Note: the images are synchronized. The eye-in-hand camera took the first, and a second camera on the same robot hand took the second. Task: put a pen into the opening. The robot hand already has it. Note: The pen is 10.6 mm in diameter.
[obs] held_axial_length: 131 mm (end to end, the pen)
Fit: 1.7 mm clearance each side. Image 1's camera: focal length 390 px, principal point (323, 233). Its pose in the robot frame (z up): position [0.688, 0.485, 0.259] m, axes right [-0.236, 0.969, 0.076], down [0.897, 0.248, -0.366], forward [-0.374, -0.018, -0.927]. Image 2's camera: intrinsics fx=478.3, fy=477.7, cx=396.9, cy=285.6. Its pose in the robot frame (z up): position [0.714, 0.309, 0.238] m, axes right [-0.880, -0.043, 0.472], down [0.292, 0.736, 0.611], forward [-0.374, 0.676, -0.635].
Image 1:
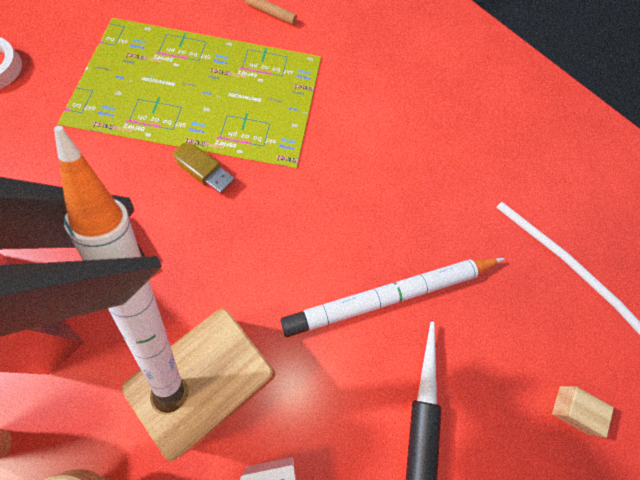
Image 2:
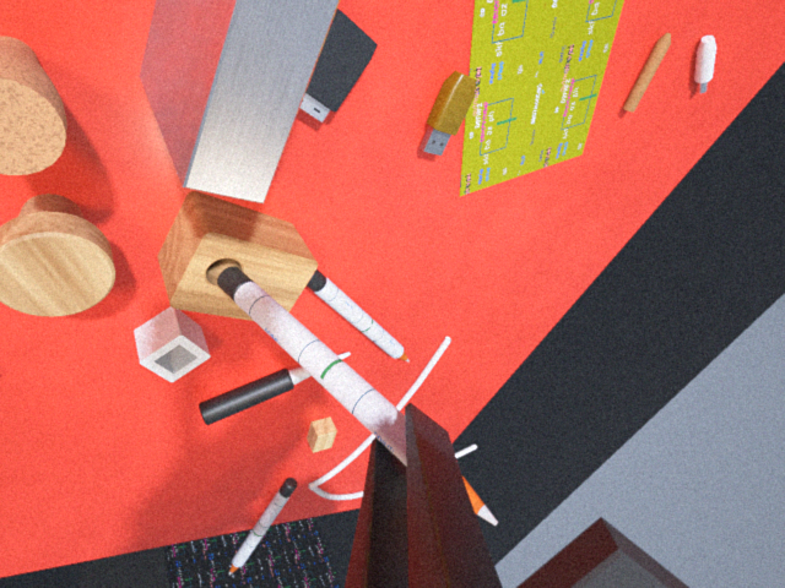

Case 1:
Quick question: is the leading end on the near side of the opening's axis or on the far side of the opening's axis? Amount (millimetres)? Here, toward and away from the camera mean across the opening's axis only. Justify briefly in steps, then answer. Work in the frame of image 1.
Image 1: leading end at (170, 392), opening at (169, 394)
Image 2: leading end at (227, 276), opening at (224, 273)
Let g be the gap along the axis, d the offset away from image 1's camera, and s the offset downward in image 1
s ≈ -0.6 mm
In image 1 it looks -0.4 mm out along the axis: 0.27 g + 0.96 d + 0.01 s = -0.4
In image 2 it looks 1.5 mm out along the axis: 0.64 g - 0.76 d + 0.15 s = 1.5
Solving: g = 1.5 mm, d = -0.8 mm
Answer: Near side, 0.8 mm
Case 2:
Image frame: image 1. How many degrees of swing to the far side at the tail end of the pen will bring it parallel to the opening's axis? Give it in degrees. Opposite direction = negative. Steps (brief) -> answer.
Leading end at (170, 392)
50 mm back along its center line: (149, 344)
If it were straight, that would be at (120, 394)
The difference has a component of 20.2 px to the near side
At about 3.48 px/mm, that's 20.2 / 3.48 = 5.8 mm
Its tail end leans asin(5.8 / 50) = 7° that way, so its leading end points to the far side
Answer: 7
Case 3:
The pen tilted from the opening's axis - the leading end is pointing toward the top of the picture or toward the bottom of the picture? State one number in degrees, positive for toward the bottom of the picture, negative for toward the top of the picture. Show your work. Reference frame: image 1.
Leading end at (170, 392)
50 mm back along its center line: (149, 344)
If it were straight, that would be at (120, 394)
The difference has a component of 50.5 px toward the top of the picture
At about 3.56 px/mm, that's 50.5 / 3.56 = 14.2 mm
Its tail end leans asin(14.2 / 50) = 16° that way, so its leading end points toward the bottom of the picture
Answer: 16
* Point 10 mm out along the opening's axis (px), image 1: (161, 394)
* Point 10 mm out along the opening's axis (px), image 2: (231, 289)
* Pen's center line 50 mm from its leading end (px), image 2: (306, 349)
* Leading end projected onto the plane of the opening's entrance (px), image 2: (227, 274)
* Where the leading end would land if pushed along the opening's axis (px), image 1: (171, 392)
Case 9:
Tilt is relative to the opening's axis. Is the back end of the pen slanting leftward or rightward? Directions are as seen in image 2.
It slants rightward.
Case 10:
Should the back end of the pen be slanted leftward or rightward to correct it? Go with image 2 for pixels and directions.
It should be slanted leftward.
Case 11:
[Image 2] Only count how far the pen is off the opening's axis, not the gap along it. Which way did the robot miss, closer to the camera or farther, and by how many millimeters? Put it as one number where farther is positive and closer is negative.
+0.7 mm
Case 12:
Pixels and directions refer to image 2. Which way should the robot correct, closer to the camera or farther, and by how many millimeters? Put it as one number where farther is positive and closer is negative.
-0.7 mm
